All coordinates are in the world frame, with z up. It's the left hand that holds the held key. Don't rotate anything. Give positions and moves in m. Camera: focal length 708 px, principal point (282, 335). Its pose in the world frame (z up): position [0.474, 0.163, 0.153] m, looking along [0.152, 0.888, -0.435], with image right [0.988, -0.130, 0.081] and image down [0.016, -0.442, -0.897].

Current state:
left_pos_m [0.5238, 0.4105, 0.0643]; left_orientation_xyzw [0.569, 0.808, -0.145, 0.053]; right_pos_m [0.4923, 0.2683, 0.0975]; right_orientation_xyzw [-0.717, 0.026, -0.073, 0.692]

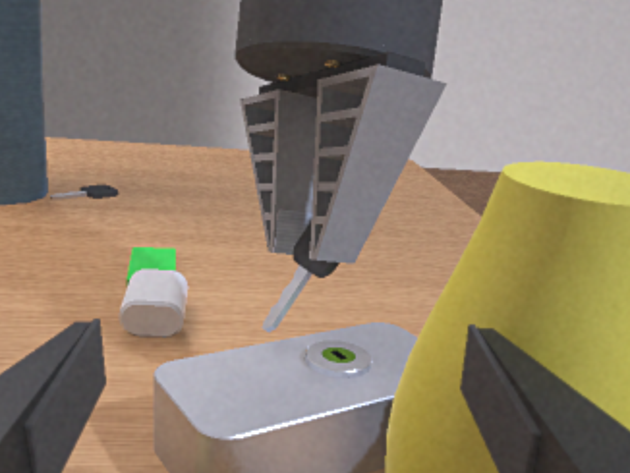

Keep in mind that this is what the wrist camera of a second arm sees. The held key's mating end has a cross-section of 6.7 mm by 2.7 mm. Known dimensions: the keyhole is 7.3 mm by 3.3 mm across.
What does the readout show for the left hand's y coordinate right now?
0.4105 m
